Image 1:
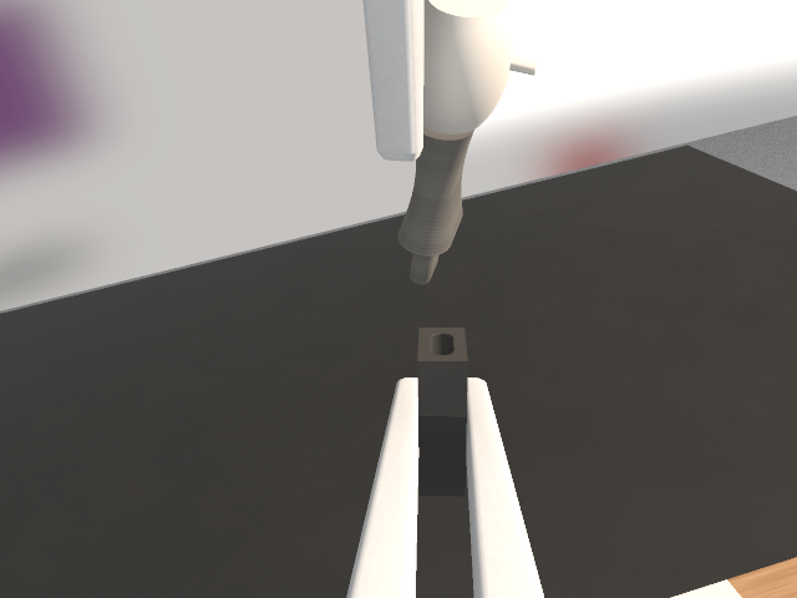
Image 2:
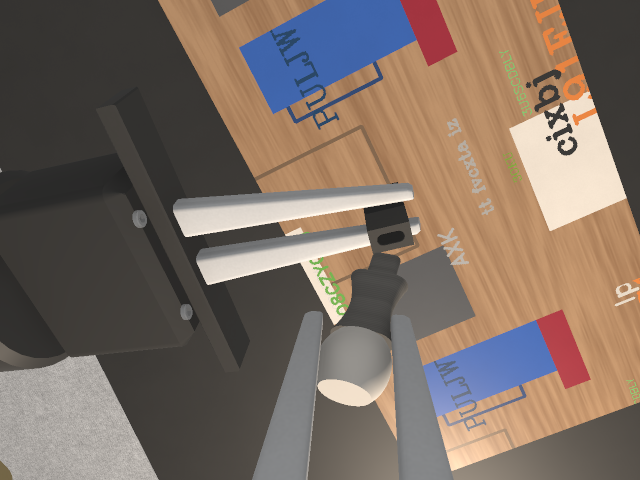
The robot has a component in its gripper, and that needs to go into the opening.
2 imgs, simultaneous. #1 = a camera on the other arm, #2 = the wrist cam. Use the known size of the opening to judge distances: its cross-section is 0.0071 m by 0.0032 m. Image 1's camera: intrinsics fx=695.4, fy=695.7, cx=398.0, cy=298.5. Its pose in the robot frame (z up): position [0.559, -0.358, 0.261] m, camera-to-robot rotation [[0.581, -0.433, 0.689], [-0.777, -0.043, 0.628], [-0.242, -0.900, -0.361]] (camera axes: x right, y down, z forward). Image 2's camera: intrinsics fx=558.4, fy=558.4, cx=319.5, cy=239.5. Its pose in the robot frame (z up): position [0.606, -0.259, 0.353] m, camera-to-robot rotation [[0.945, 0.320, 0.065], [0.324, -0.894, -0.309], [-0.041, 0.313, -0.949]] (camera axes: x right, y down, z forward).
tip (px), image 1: [423, 269]
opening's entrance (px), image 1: [442, 343]
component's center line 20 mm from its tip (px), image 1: [444, 145]
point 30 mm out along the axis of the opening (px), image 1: [442, 141]
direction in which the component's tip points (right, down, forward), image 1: [-0.10, 0.71, 0.69]
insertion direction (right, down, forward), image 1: [0.02, 0.92, 0.40]
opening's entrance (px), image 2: [390, 238]
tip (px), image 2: [386, 257]
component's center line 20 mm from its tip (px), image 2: [366, 322]
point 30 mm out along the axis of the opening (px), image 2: [406, 310]
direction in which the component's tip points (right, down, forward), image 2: [0.30, -0.66, 0.69]
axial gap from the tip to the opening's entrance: 12.6 mm
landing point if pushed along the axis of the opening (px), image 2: [381, 231]
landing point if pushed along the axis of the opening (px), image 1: [424, 349]
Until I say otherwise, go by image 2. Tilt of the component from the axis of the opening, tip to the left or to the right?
right
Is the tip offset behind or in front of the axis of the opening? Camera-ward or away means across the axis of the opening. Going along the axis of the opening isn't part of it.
in front
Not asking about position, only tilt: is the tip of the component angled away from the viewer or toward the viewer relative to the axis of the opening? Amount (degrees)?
toward, 8.8 degrees
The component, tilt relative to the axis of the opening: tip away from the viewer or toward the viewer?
toward
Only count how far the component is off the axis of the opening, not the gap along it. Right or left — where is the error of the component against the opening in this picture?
Left
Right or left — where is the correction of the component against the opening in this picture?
Right
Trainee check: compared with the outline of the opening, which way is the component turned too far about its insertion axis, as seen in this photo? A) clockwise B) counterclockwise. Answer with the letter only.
A
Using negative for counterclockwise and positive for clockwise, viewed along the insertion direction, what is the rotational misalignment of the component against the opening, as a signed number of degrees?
+13.5°
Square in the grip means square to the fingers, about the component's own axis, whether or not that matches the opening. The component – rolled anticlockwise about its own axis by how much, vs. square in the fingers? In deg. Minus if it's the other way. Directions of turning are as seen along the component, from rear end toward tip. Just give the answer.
2.9
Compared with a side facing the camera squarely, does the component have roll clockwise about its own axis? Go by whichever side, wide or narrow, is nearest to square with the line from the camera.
no
